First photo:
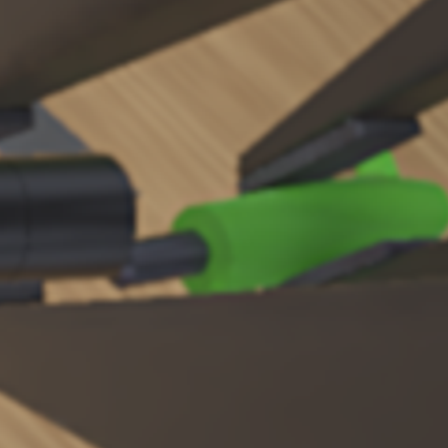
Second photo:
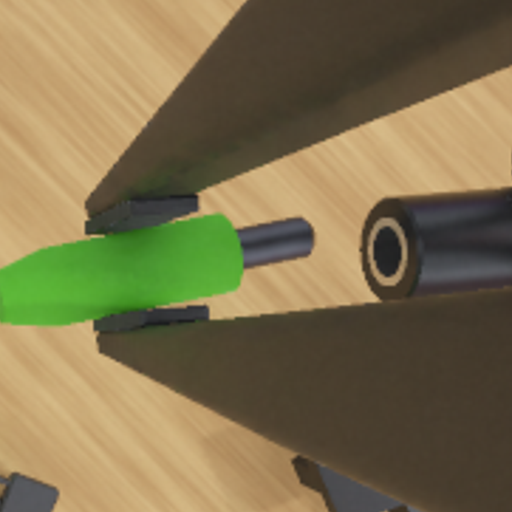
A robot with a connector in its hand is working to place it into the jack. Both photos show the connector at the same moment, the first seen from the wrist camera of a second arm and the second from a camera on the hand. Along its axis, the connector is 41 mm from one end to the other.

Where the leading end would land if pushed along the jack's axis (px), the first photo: (65, 269)
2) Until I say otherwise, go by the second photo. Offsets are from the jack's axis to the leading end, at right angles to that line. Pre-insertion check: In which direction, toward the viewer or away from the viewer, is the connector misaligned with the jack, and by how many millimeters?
Away from the viewer, 8.6 mm
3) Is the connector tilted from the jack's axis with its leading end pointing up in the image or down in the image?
Up
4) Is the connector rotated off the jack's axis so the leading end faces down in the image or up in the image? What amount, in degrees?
6.8° up
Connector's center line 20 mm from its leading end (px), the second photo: (155, 266)
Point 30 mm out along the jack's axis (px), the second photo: (141, 271)
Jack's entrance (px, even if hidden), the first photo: (102, 216)
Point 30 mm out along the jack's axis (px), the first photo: (358, 203)
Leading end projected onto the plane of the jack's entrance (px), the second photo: (349, 232)
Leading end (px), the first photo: (111, 267)
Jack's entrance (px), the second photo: (387, 251)
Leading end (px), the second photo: (307, 235)
